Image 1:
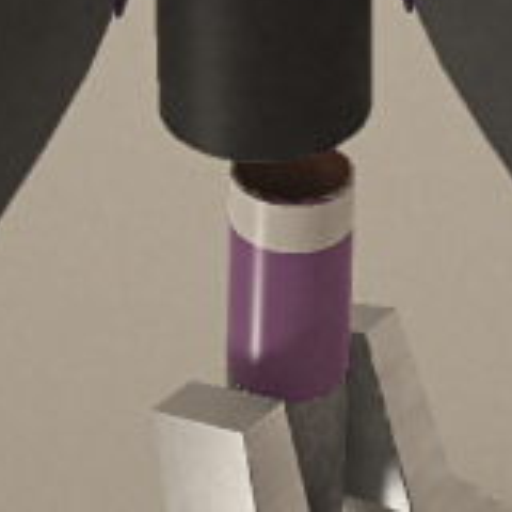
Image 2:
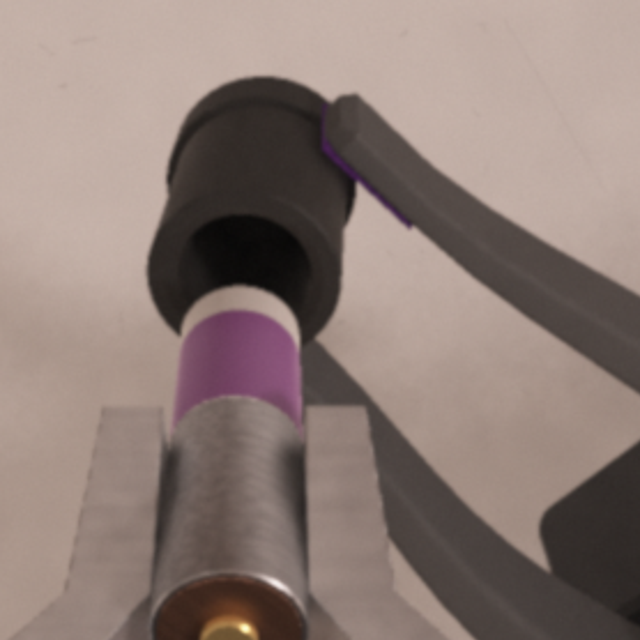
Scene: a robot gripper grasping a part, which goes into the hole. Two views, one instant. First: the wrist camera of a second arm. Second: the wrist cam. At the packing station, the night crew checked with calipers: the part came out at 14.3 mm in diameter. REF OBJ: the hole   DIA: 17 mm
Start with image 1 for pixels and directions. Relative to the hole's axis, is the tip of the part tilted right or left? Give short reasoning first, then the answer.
Tip at (293, 167)
20 mm back along its center line: (288, 329)
If it were straight, that would be at (294, 321)
The difference has a component of 6.6 px left
At about 8.57 px/mm, that's 6.6 / 8.57 = 0.8 mm
Its tail end leans asin(0.8 / 20) = 2° that way, so its tip points right
=> right
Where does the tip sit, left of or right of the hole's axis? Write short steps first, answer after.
Tip at (293, 167), hole at (265, 102)
Gap along the axis ≈ 6.3 mm
Pushed straight in, it lands at (292, 116)
Its miss has a component of 26.9 px right
Scale that way ≈ 8.77 px/mm
Offset = 26.9 / 8.77 = 3.1 mm
=> right
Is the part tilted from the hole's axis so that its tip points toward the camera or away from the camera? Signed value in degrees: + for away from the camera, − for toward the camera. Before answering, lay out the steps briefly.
Tip at (293, 167)
20 mm back along its center line: (288, 329)
If it were straight, that would be at (294, 321)
The difference has a component of 8.2 px toward the camera
At about 6.5 px/mm, that's 8.2 / 6.5 = 1.3 mm
Its tail end leans asin(1.3 / 20) = 4° that way, so its tip points away from the camera
=> 4
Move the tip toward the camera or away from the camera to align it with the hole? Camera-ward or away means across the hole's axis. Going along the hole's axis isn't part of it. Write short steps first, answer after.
Image 1: tip at (293, 167), hole at (265, 102)
Image 2: tip at (240, 335), hole at (243, 280)
Let g be the gap along the axis, d the offset away from image 1's camera, and s the offset to the right in image 1
s ≈ 3.1 mm
In image 1 it looks 7.0 mm out along the axis: 0.86 g - 0.5 d + 0.01 s = 7.0
In image 2 it looks 0.9 mm across the axis (right is positive): -0.83 d - 0.55 s = 0.9
Solving: g = 6.3 mm, d = -3.1 mm
=> away
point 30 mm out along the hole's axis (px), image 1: (269, 329)
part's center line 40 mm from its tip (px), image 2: (232, 557)
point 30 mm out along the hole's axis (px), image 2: (217, 416)
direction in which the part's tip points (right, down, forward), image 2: [-0.01, -0.49, 0.87]
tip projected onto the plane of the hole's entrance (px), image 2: (244, 310)
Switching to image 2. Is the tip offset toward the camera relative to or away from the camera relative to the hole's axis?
away
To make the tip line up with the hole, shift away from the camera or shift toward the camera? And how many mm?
toward, 4.2 mm
